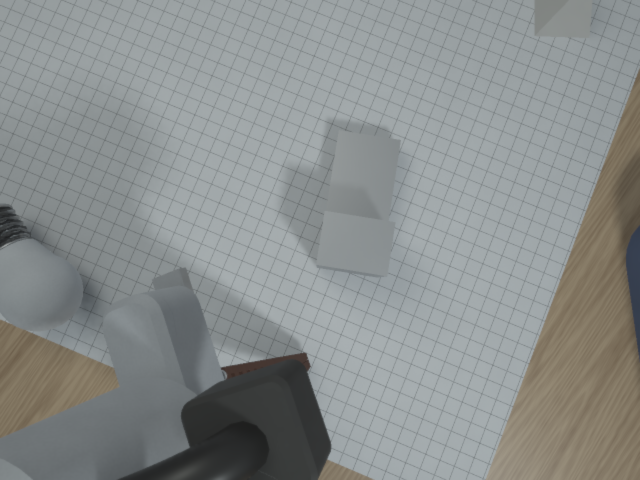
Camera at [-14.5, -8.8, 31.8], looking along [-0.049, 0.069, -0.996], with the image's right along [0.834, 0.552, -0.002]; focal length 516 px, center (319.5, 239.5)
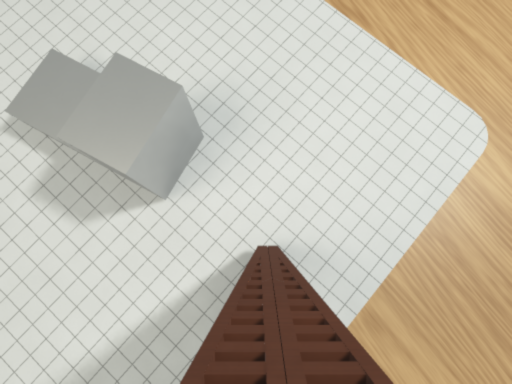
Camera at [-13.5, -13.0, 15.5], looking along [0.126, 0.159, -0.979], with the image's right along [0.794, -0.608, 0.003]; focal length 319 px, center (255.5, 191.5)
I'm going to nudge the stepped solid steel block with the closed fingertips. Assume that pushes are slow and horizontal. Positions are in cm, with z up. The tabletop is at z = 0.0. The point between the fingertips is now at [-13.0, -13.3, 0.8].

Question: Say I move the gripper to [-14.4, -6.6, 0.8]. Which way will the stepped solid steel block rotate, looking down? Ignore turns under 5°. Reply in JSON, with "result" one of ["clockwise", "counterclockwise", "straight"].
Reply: {"result": "straight"}

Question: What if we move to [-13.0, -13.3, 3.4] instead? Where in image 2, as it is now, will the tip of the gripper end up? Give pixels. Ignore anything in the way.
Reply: [270, 257]

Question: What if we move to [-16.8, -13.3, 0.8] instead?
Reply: [199, 311]
